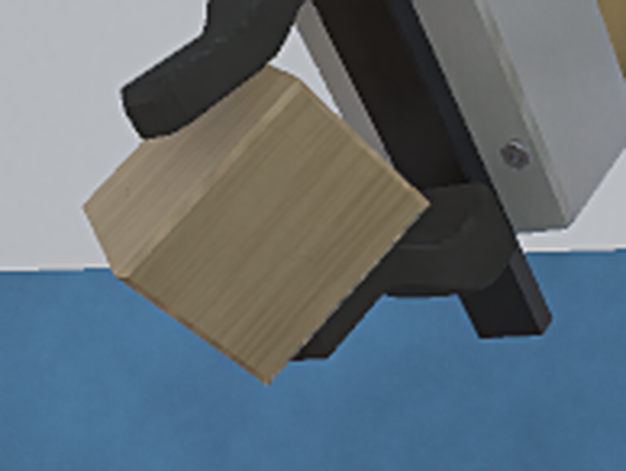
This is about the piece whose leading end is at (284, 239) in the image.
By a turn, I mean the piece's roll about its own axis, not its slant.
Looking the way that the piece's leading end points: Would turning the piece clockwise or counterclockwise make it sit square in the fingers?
counterclockwise
